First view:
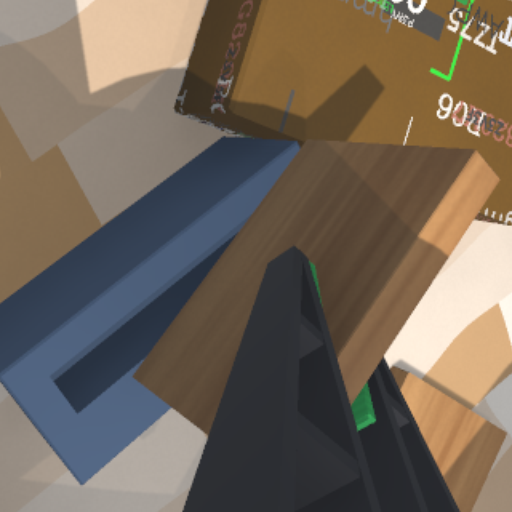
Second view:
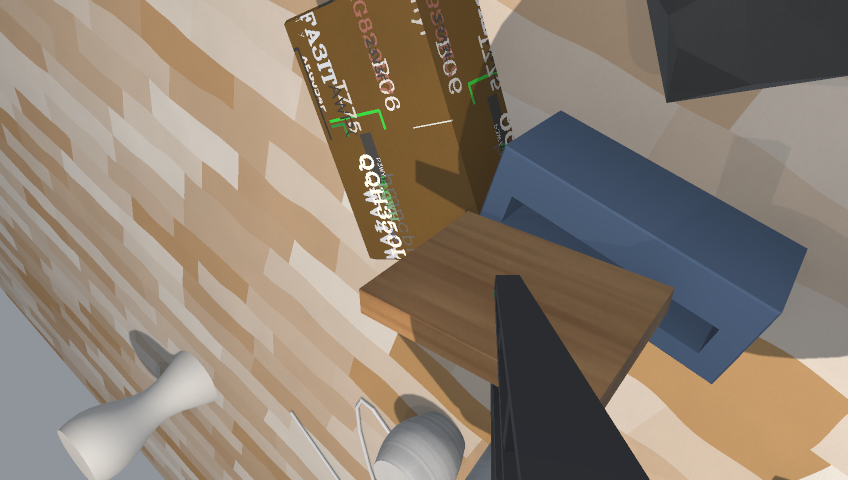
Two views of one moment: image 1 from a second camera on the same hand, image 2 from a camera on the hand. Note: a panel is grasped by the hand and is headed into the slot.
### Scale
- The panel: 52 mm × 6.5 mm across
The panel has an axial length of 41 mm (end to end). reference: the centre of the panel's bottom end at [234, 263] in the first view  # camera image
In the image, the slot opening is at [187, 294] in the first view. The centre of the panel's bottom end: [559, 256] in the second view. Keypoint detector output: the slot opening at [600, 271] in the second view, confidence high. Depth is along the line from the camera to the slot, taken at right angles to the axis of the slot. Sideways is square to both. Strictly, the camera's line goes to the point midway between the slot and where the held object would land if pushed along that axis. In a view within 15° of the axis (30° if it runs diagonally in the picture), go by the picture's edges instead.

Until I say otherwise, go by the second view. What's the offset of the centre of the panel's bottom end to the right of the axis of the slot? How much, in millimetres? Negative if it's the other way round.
-9.0
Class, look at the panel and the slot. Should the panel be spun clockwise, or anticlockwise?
clockwise
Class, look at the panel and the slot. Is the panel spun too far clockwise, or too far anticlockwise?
anticlockwise
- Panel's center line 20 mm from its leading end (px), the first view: [298, 286]
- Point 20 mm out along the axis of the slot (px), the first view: [244, 320]
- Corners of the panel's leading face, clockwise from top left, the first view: [306, 139], [328, 162], [158, 396], [131, 376]
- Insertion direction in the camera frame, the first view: [-0.46, -0.09, 0.89]
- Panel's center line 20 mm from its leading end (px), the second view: [516, 299]
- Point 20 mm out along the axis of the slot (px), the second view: [561, 315]
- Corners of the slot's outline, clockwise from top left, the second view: [511, 196], [719, 329], [698, 353], [501, 222]
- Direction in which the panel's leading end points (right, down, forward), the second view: [0.61, -0.43, 0.66]
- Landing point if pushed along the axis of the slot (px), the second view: [566, 250]
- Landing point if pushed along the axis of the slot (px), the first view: [225, 260]
